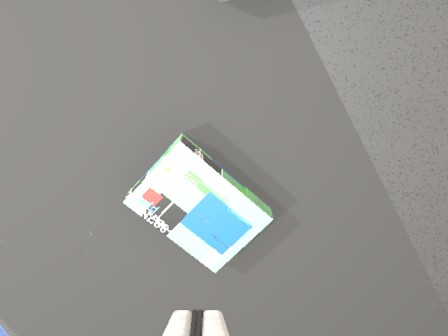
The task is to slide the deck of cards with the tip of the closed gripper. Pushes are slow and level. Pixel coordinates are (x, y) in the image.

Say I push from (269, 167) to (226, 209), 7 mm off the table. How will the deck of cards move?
It slides, and turns clockwise by about 20° (seen from above).
